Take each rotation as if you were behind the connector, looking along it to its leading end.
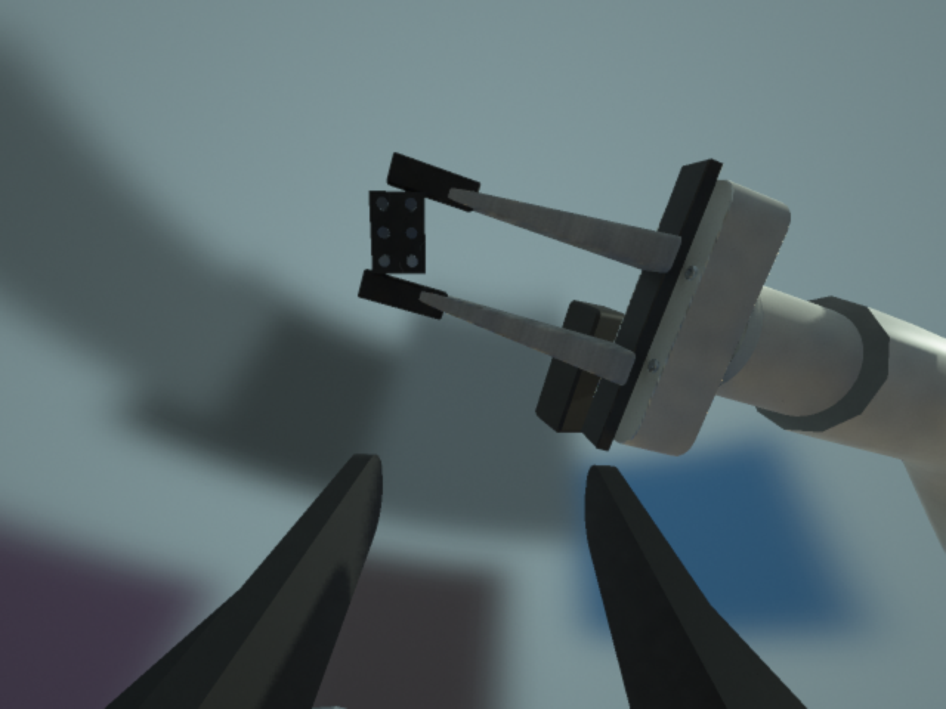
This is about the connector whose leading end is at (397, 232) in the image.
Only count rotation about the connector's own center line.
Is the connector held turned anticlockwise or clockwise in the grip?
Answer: Clockwise
